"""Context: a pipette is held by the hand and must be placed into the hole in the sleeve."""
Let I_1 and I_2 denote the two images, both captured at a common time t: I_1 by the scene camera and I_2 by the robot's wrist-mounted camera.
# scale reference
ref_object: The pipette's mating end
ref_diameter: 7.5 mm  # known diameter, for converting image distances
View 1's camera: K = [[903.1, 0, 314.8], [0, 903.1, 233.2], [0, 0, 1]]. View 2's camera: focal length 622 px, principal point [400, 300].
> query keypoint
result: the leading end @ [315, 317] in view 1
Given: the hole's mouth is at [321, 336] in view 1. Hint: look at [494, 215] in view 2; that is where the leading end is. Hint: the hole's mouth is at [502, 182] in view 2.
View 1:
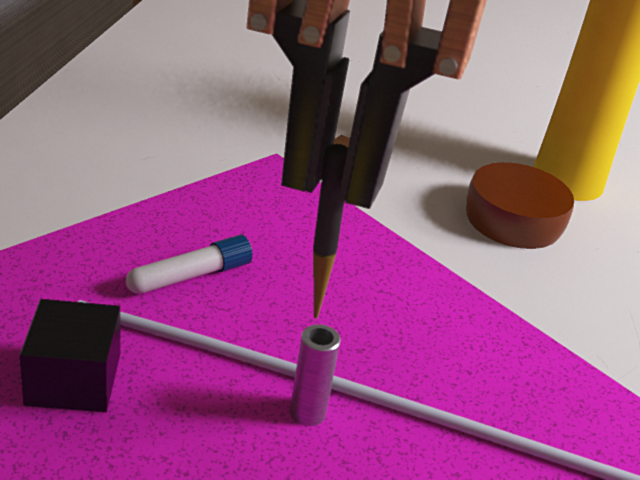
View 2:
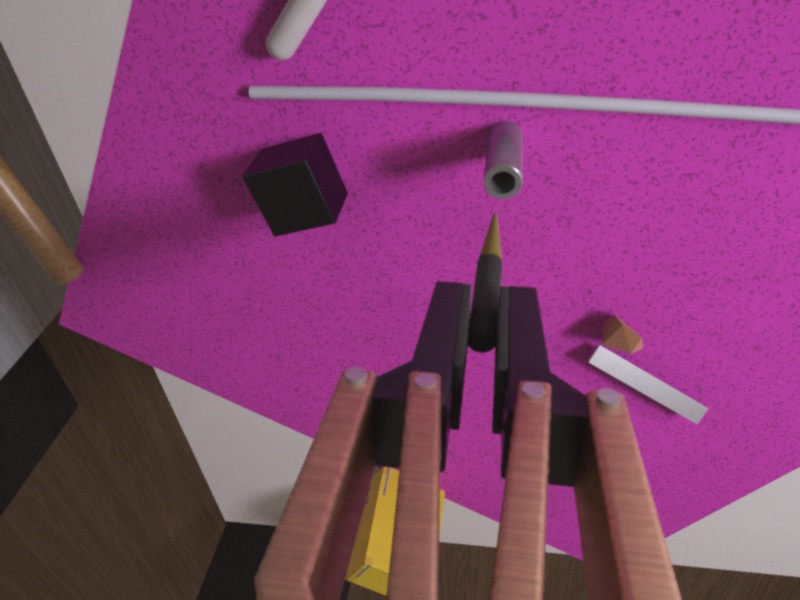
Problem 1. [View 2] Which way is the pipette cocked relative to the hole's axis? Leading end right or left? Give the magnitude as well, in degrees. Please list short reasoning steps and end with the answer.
Leading end at [494, 215]
50 mm back along its center line: [484, 308]
If it were straight, that would be at [489, 308]
The difference has a component of 4.4 px left
At about 3.55 px/mm, that's 4.4 / 3.55 = 1.2 mm
Its back end leans asin(1.2 / 50) = 1° that way, so its leading end points right
Final answer: right, 1°
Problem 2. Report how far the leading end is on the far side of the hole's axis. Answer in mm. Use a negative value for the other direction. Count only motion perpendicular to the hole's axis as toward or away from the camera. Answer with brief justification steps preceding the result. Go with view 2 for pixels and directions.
View 2: leading end at [494, 215], hole at [502, 182]
View 1: leading end at [315, 317], hole at [321, 336]
Let g be the gap along the axis, d the offset away from view 2's camera, and s the offset to the right in view 2
s ≈ -2.2 mm
In view 2 it looks 11.0 mm out along the axis: 0.48 g + 0.88 d + 0.01 s = 11.0
In view 1 it looks 6.1 mm out along the axis: 0.75 g - 0.65 d - 0.09 s = 6.1
Solving: g = 12.7 mm, d = 5.6 mm
Final answer: 5.6
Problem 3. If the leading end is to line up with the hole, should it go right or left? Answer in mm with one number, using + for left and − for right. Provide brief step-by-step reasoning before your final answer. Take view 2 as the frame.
Leading end at [494, 215], hole at [502, 182]
Gap along the axis ≈ 12.6 mm
Pushed straight in, it lands at [496, 196]
Its miss has a component of 6.1 px left
Scale that way ≈ 2.83 px/mm
Offset = 6.1 / 2.83 = 2.2 mm
Final answer: -2.2
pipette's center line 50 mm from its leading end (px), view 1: [332, 191]
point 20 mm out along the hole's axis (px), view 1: [329, 292]
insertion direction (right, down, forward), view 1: [-0.13, 0.81, 0.57]
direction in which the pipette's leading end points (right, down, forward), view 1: [-0.10, 0.82, 0.57]
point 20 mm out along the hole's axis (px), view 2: [501, 212]
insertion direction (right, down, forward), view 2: [0.15, -0.63, 0.76]
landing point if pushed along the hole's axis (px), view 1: [311, 345]
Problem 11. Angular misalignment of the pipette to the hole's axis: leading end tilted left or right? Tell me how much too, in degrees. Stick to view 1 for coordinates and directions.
right, 1°
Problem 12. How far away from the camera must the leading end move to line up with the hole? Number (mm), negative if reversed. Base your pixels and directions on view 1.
5.2
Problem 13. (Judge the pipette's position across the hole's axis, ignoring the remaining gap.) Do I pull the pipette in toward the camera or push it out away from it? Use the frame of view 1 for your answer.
Push it out away from the camera, 5.2 mm.
